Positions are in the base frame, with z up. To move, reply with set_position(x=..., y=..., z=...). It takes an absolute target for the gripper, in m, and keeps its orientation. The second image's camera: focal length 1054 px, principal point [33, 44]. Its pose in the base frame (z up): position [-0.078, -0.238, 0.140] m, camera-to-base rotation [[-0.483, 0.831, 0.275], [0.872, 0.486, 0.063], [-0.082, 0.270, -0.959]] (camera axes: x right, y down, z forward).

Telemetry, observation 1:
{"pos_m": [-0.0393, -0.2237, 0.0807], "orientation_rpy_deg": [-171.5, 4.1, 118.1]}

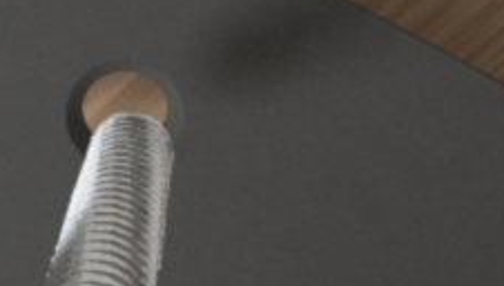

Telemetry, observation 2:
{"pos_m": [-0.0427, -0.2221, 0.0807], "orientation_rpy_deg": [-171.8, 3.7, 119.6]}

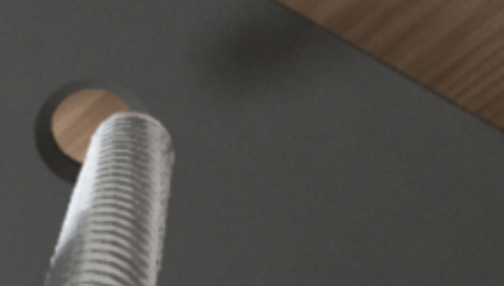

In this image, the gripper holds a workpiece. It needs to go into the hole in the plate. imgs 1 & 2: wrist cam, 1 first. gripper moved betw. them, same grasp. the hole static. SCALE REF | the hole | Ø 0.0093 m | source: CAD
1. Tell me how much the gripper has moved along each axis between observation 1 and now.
[-0.0034, 0.0016, 0.0000]

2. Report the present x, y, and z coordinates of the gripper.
[-0.0427, -0.2221, 0.0807]

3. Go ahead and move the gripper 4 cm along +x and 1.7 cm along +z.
set_position(x=-0.0027, y=-0.2221, z=0.0977)
